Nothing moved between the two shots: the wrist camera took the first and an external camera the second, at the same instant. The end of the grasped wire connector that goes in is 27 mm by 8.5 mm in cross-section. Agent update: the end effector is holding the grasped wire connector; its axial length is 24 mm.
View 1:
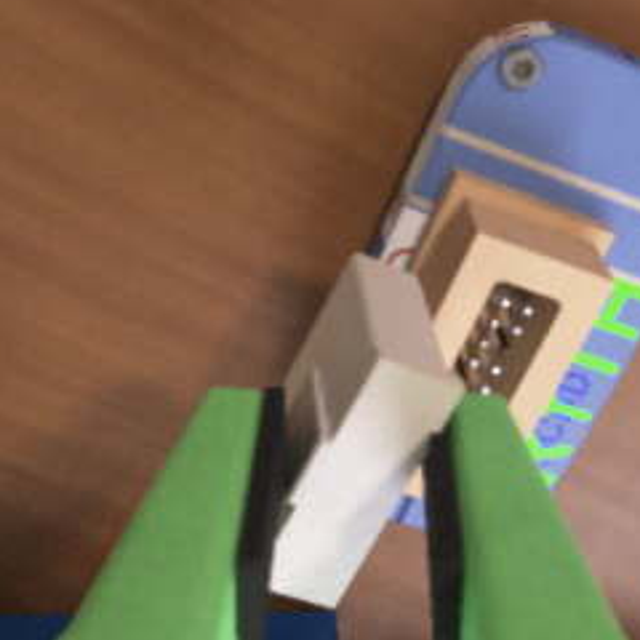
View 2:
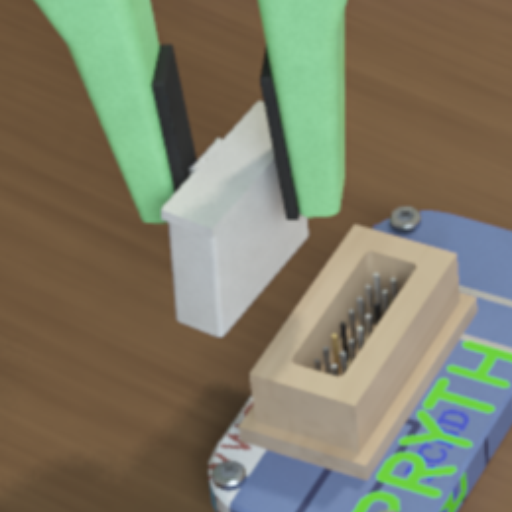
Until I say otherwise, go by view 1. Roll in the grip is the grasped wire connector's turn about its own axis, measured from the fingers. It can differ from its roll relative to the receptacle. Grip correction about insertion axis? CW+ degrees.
-25°

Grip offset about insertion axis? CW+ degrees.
+25°

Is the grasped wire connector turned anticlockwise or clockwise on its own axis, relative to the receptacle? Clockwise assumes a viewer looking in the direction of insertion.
clockwise

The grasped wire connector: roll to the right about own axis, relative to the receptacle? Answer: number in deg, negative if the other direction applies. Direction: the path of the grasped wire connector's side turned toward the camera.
4

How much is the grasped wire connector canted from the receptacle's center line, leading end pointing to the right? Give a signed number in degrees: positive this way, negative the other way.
-3

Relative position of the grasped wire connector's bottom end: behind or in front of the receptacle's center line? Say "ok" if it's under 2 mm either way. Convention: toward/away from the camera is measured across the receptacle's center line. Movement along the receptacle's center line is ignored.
in front

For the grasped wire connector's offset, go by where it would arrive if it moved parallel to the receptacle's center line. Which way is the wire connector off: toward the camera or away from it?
Toward the camera, 9 mm.

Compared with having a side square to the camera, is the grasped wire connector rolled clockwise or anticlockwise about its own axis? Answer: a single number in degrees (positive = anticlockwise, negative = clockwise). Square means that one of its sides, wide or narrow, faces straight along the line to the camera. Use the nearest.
-33

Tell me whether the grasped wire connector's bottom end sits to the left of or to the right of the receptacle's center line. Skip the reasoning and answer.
left

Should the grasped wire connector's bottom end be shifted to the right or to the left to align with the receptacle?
right
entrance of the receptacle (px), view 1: [481, 383]
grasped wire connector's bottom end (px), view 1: [335, 358]
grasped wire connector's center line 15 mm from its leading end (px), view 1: [347, 434]
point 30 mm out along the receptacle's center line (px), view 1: [529, 553]
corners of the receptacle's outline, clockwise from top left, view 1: [496, 278], [565, 302], [468, 480], [402, 460]
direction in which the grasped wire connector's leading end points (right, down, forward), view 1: [-0.13, -0.41, 0.90]
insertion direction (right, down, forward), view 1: [-0.09, -0.41, 0.91]
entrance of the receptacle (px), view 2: [354, 312]
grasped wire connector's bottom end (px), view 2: [243, 277]
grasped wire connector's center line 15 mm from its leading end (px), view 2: [238, 207]
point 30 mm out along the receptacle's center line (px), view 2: [340, 170]
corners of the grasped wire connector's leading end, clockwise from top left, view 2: [264, 217], [310, 235], [221, 339], [174, 321]
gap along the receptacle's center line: 2 mm
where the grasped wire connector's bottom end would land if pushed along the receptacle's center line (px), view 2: [244, 288]
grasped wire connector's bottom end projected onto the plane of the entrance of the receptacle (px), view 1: [334, 348]
